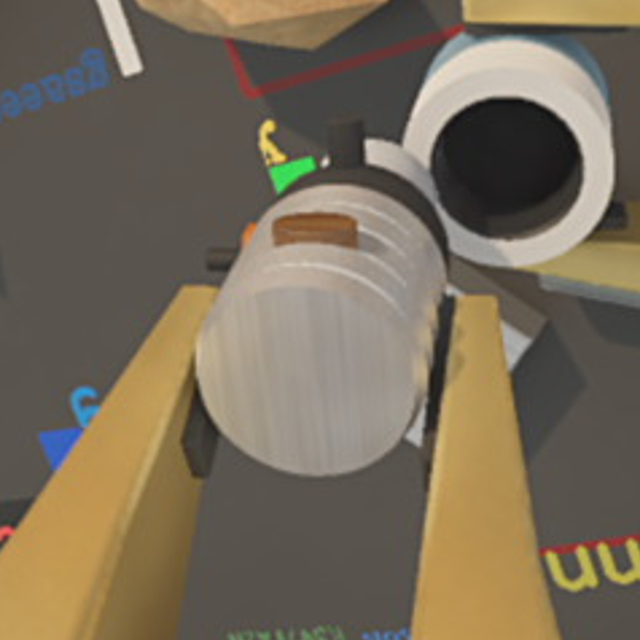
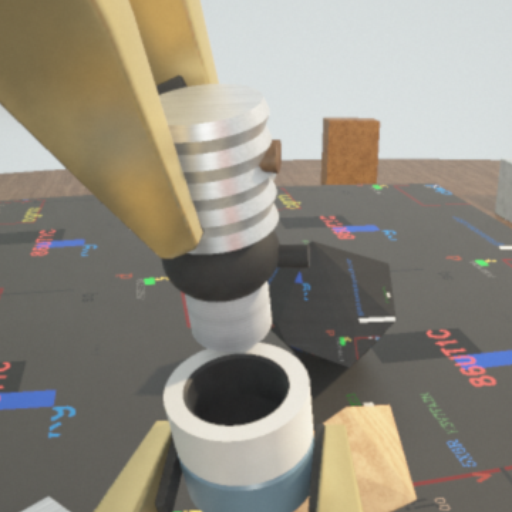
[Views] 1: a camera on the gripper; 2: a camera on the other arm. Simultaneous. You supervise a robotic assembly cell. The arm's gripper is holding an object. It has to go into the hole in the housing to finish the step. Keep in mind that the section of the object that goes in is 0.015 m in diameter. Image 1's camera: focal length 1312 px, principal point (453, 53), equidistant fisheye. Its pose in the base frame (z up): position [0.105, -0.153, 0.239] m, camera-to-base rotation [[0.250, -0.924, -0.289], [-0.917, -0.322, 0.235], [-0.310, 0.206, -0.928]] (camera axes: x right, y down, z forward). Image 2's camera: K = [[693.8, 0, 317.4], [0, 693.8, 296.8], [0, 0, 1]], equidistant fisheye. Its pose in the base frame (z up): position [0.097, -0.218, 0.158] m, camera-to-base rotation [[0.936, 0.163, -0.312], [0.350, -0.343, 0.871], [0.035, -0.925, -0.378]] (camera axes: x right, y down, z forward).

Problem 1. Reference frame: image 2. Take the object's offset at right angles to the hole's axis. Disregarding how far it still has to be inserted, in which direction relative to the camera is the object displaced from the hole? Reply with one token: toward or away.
away
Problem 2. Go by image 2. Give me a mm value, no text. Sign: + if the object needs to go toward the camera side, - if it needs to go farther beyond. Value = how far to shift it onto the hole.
15.8
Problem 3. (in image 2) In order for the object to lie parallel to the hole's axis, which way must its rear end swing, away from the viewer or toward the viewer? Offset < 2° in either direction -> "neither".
neither
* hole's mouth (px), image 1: (506, 169)
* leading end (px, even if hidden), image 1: (374, 197)
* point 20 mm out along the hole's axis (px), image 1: (497, 240)
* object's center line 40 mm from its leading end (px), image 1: (312, 364)
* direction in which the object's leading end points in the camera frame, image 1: [0.09, -0.28, 0.96]
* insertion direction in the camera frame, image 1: [0.09, -0.28, 0.96]
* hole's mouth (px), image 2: (235, 387)
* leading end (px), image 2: (231, 327)
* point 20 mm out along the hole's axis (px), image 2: (220, 290)
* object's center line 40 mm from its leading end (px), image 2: (203, 124)
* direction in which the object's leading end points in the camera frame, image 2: [0.05, 0.82, 0.57]
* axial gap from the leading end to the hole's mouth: 0.9 mm
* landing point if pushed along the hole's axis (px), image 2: (232, 331)
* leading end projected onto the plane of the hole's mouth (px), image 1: (375, 194)
